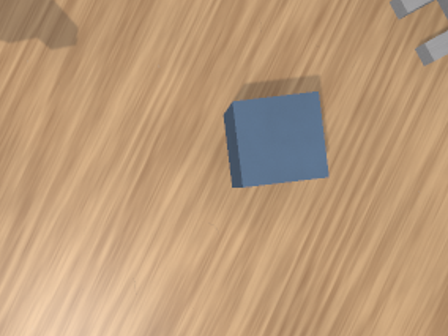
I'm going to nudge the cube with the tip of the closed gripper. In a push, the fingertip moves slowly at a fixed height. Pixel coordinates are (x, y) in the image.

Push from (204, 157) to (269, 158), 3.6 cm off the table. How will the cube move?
It slides, and turns counterclockwise by about 15° (seen from above).
